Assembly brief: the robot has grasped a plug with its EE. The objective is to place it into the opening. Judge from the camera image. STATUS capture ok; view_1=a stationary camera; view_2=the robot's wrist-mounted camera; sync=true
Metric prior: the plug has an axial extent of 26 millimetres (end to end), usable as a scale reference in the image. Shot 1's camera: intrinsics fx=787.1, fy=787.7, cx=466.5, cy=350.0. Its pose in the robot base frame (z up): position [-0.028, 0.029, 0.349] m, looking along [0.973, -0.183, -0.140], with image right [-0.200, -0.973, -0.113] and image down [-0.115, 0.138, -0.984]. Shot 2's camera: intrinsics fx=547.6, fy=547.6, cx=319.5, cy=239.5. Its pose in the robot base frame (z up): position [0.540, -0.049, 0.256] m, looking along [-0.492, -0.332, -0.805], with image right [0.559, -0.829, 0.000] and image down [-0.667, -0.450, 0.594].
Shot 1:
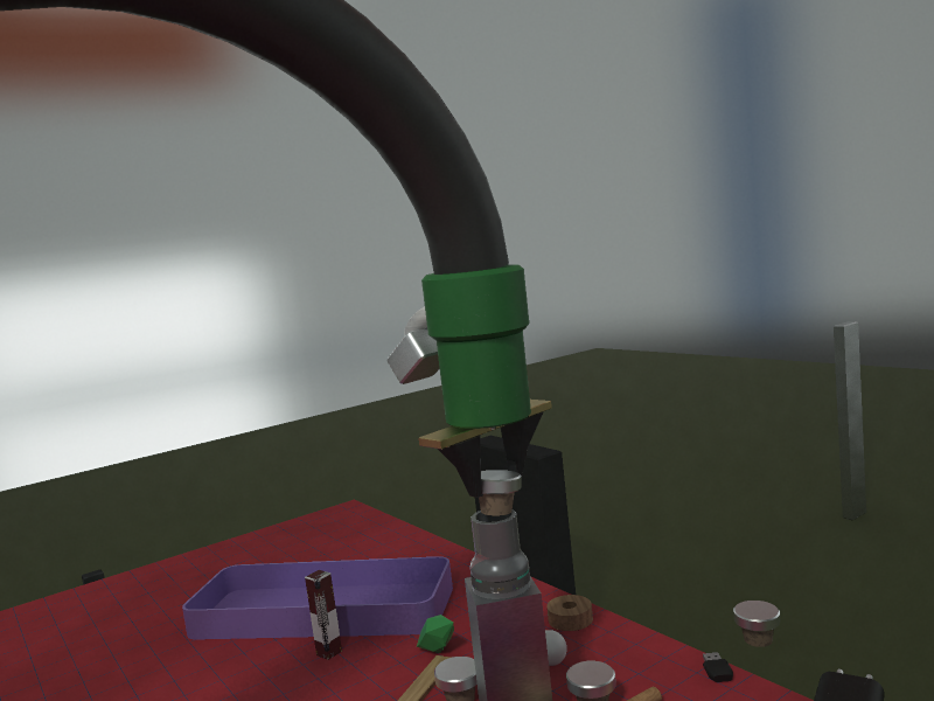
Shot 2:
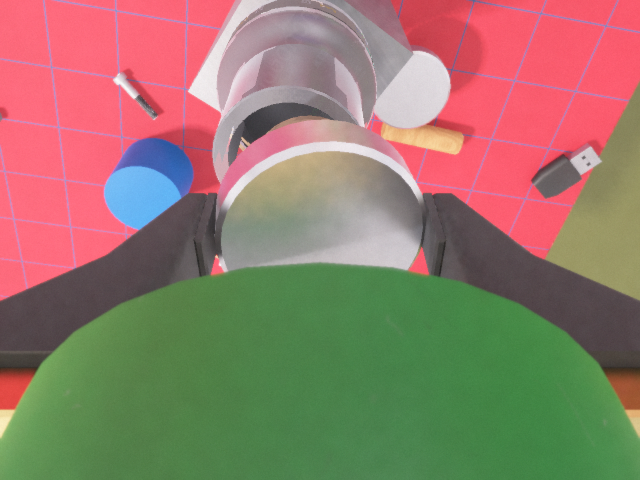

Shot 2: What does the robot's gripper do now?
Tilt the plug's tail end 7° left, pivoting on its leading end. Shift the plug 3.3 mm left. Then push it straight in.
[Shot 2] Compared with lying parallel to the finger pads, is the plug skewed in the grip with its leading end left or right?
left
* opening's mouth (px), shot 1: [493, 515]
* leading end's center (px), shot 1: [496, 511]
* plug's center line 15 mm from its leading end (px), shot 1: [496, 490]
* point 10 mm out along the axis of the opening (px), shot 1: [492, 501]
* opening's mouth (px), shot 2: [290, 162]
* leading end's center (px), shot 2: [306, 165]
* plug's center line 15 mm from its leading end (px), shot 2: [315, 205]
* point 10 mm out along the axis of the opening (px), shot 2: [288, 187]
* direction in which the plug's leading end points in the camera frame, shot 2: [-0.13, -0.59, 0.80]
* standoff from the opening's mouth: 1.5 mm
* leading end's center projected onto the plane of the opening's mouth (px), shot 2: [306, 161]
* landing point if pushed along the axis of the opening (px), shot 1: [496, 513]
